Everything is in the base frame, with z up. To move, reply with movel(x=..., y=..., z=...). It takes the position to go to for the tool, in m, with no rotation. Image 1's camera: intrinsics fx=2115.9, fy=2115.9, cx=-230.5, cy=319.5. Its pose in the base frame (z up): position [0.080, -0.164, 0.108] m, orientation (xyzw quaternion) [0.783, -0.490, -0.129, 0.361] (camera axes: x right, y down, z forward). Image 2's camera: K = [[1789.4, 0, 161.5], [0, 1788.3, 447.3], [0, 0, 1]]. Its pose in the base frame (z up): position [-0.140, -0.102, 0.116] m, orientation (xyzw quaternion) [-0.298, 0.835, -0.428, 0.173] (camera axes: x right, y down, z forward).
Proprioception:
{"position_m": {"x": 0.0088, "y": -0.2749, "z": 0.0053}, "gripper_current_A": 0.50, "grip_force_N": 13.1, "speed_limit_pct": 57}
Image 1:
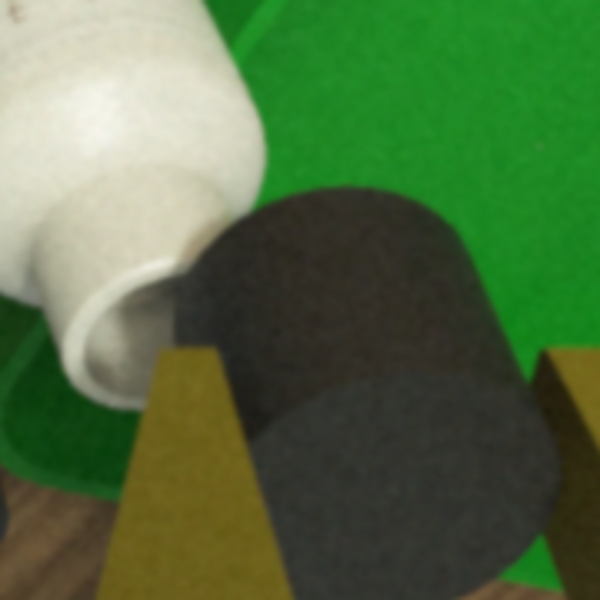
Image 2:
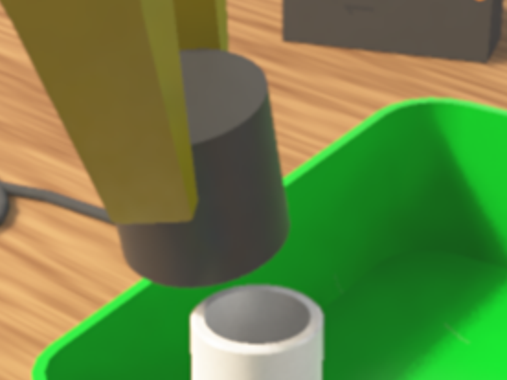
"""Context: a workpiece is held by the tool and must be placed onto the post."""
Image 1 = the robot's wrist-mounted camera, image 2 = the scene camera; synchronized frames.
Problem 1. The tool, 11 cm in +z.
movel(x=0.0088, y=-0.2749, z=0.1153)
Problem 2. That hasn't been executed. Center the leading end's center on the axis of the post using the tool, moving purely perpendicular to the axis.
movel(x=-0.0038, y=-0.2708, z=0.0053)
